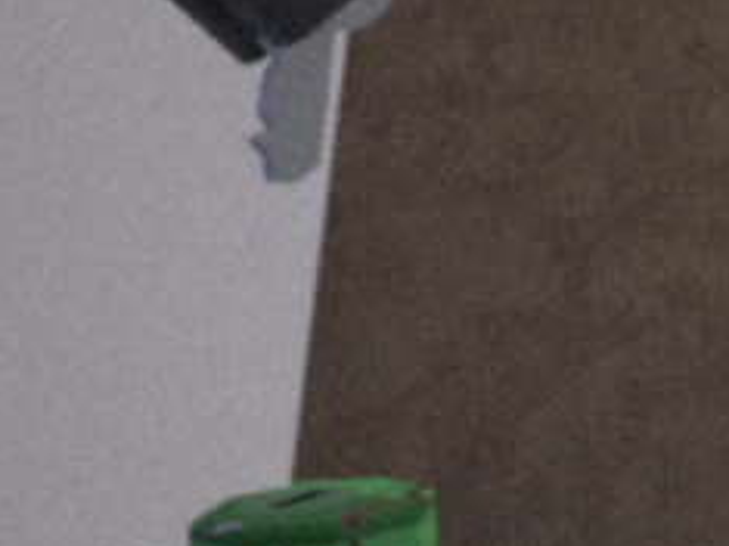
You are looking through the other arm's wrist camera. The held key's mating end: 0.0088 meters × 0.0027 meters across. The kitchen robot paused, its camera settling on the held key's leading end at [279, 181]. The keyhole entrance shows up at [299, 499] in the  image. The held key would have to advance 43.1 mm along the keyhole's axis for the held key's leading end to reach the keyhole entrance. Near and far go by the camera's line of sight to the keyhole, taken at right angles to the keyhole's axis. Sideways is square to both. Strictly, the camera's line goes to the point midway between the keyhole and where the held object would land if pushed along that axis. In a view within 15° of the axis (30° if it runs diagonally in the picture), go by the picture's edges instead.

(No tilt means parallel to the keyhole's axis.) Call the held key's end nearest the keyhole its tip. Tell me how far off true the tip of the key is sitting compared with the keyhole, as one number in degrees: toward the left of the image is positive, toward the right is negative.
6°
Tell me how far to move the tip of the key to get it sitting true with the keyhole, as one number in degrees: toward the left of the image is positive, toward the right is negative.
-6°
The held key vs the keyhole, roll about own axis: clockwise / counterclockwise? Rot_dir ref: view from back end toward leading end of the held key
Clockwise
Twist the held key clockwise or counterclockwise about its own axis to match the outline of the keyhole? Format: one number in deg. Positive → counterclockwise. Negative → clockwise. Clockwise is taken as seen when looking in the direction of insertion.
21
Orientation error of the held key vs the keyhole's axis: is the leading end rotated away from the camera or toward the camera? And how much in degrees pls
Toward, 3 deg
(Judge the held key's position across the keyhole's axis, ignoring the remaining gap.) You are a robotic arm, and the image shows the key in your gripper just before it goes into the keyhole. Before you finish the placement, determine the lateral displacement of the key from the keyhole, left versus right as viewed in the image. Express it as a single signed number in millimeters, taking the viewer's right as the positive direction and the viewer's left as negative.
-2.0 mm
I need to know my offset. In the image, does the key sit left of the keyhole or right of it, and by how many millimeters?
Left of it, 2.0 mm
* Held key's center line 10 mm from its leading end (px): [288, 109]
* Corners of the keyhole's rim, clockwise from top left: [262, 507], [312, 490], [332, 491], [284, 508]
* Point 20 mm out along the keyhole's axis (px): [298, 352]
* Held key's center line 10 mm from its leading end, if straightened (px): [279, 108]
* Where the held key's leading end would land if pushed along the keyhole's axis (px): [281, 497]
